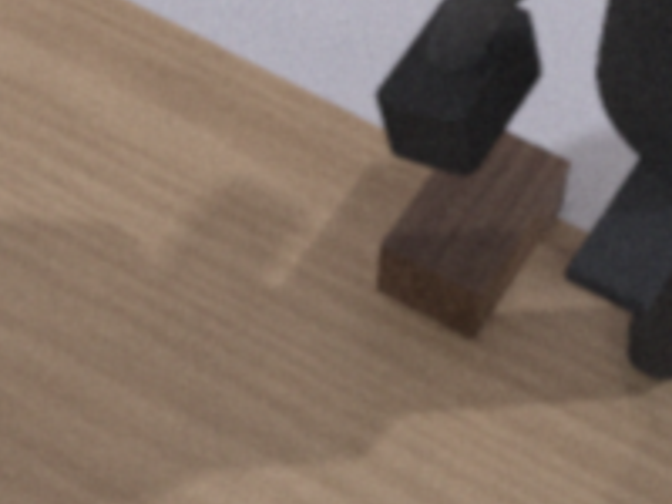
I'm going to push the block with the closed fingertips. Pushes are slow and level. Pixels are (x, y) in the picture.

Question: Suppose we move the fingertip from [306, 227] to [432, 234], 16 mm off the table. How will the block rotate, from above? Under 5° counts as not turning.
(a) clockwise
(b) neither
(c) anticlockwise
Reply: c

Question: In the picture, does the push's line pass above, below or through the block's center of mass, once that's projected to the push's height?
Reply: Below it

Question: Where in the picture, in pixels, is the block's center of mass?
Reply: [473, 225]

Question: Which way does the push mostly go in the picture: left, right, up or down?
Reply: right
